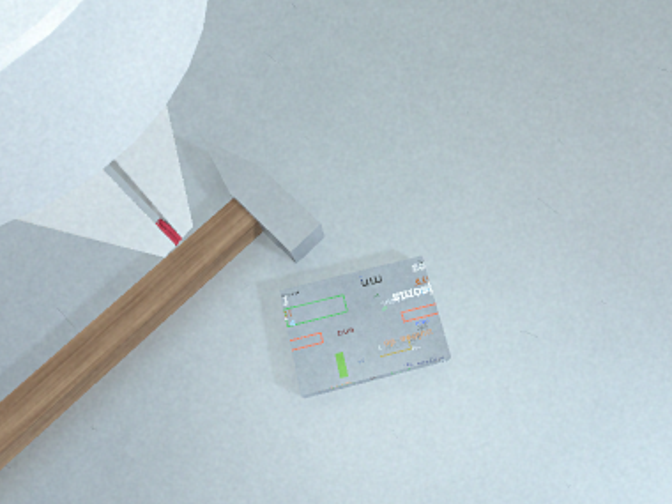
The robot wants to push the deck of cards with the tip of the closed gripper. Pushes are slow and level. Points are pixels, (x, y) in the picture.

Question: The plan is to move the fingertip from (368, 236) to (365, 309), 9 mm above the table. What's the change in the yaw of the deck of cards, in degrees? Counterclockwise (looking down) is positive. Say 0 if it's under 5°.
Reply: 0
